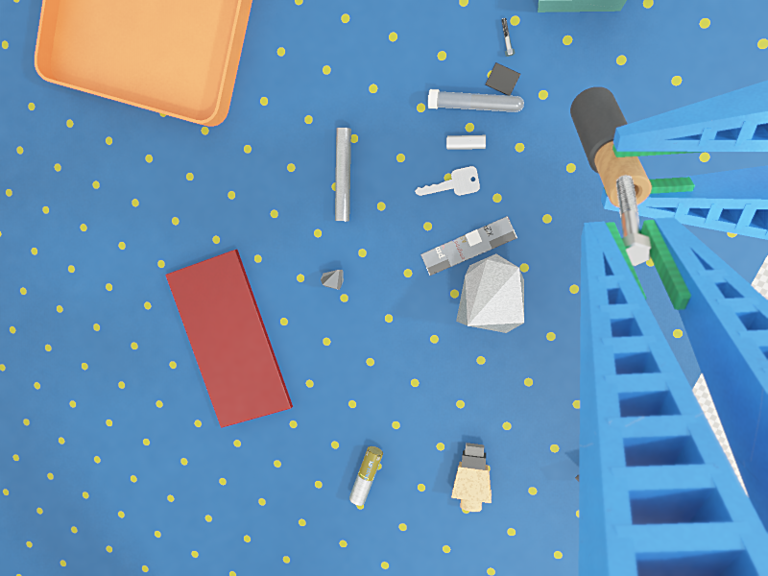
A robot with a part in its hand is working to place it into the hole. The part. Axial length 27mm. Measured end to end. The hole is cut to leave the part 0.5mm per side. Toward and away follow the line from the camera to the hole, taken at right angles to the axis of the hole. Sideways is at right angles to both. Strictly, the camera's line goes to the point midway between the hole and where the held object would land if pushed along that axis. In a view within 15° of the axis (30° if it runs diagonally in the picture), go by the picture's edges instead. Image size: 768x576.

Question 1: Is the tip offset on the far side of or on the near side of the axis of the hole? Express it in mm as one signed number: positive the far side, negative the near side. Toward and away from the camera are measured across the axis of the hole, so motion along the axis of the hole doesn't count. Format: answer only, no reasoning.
-10
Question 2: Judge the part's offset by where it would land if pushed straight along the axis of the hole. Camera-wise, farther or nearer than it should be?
Nearer
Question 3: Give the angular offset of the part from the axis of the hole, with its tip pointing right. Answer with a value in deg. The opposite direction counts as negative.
8.6
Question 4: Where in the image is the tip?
(624, 181)
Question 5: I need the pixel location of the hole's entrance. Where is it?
(630, 193)
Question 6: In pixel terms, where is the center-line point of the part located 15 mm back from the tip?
(630, 220)
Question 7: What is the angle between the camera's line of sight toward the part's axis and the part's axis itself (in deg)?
37.9°
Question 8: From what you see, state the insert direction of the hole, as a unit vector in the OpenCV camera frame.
[0.03, -0.72, 0.69]
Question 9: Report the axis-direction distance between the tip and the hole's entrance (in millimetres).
6 mm
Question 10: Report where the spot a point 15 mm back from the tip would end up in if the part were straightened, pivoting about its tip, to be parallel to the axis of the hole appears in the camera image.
(641, 219)
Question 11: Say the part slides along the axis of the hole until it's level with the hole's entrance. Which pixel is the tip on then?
(618, 167)
